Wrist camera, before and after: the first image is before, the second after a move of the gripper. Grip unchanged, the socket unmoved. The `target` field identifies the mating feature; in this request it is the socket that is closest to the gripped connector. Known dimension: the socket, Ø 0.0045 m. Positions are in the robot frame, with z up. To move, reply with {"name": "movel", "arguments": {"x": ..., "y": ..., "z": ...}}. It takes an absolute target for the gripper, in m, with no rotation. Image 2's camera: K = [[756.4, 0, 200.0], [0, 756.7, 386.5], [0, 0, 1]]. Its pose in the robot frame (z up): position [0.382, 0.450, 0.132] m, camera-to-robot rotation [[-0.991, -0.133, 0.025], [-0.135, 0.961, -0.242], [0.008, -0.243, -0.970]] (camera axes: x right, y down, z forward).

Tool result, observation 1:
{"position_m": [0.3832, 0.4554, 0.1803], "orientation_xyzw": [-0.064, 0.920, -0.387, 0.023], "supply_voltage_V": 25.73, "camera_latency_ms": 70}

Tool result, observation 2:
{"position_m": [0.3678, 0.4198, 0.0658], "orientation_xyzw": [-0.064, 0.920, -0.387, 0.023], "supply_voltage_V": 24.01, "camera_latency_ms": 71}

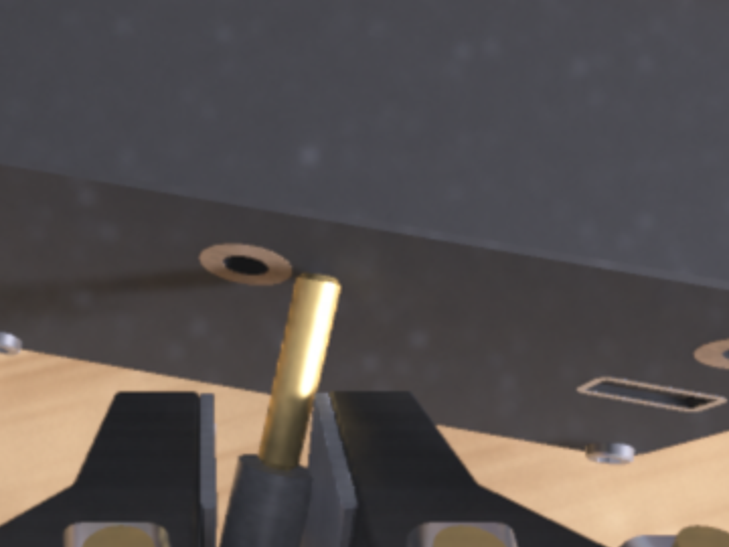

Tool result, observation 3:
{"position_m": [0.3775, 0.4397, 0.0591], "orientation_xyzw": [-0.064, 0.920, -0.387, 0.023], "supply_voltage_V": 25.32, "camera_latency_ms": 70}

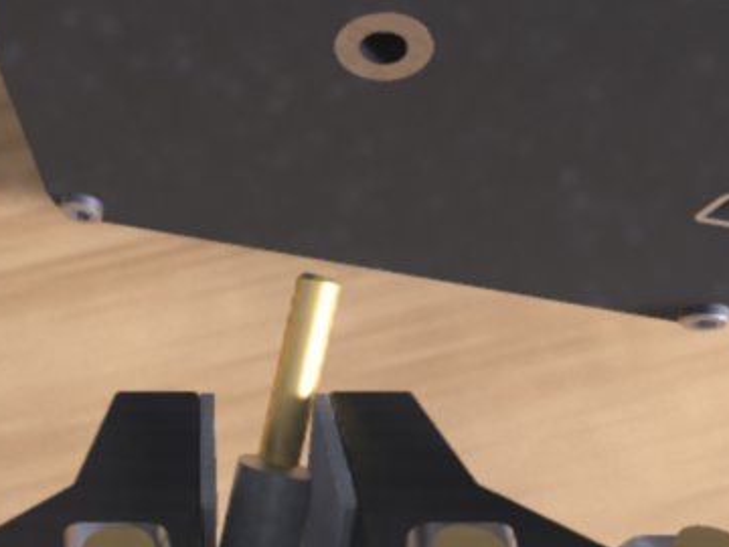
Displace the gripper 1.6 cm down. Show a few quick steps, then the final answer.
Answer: Now at [0.3775, 0.4397, 0.0591]
Move by [0.0000, 0.0000, -0.0160]
x: 0.3775 + 0.0000 = 0.3775
y: 0.4397 + 0.0000 = 0.4397
z: 0.0591 - 0.0160 = 0.0431
Answer: {"name": "movel", "arguments": {"x": 0.3775, "y": 0.4397, "z": 0.0431}}

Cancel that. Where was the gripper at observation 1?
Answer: [0.3832, 0.4554, 0.1803]

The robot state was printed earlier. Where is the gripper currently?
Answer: [0.3775, 0.4397, 0.0591]
